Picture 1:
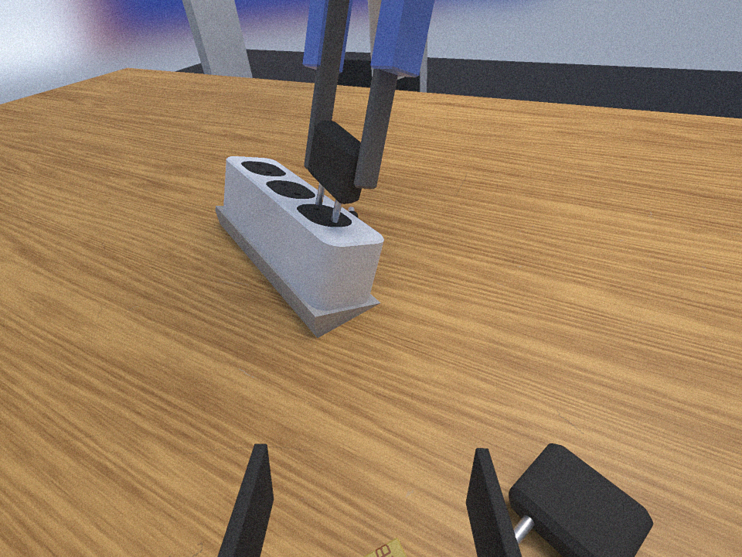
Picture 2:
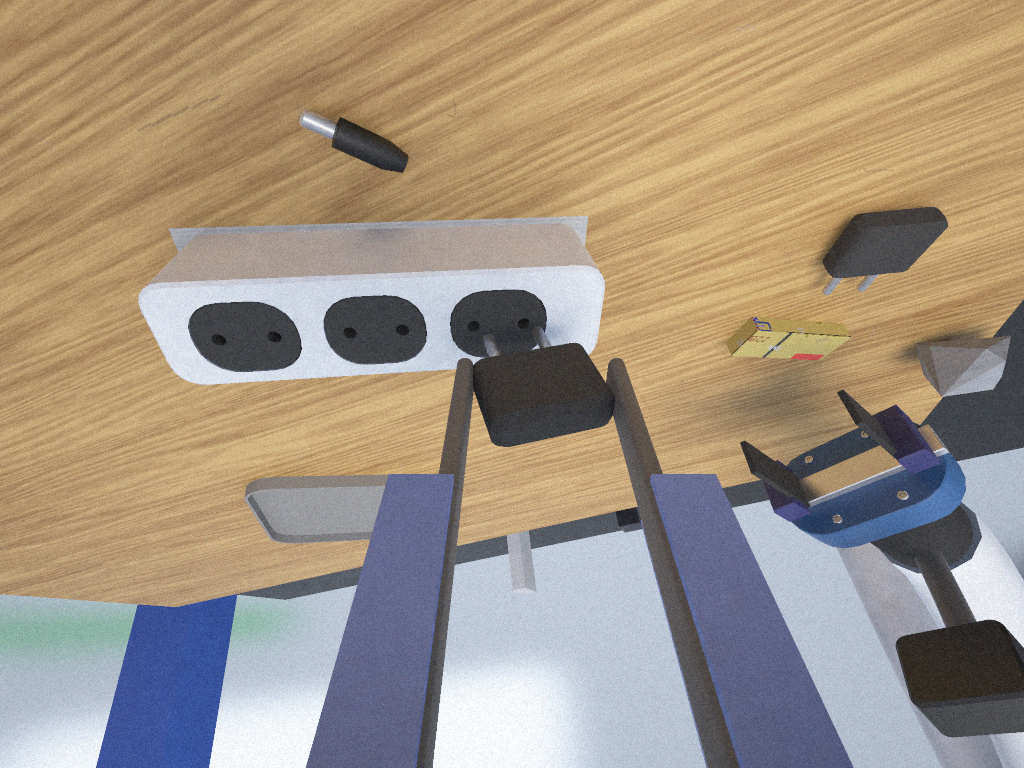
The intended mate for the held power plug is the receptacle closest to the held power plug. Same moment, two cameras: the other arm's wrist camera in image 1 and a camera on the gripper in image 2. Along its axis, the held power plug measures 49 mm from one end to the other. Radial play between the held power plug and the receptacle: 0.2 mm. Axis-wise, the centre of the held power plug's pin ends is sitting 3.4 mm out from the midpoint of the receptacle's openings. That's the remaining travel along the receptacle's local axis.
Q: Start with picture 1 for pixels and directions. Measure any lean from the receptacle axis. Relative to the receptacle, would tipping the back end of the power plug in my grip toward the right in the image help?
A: No
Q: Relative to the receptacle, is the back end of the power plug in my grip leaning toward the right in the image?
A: Yes
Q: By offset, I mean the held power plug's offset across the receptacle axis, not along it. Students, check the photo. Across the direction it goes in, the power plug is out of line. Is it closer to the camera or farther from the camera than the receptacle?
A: Closer
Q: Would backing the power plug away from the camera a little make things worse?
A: No
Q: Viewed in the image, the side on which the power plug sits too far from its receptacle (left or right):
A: Right
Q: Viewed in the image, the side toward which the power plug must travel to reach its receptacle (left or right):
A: Left
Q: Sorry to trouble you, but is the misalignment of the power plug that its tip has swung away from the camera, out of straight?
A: Yes
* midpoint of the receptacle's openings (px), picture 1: (324, 214)
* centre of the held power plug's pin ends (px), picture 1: (326, 212)
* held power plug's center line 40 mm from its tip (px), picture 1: (340, 149)
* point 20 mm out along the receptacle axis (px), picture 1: (330, 183)
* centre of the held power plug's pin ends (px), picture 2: (512, 333)
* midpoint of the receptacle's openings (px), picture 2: (499, 325)
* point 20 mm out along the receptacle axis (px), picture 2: (505, 355)
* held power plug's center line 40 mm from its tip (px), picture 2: (548, 407)
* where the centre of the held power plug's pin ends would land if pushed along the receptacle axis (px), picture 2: (511, 329)
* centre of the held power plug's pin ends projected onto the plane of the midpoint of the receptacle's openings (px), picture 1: (325, 218)
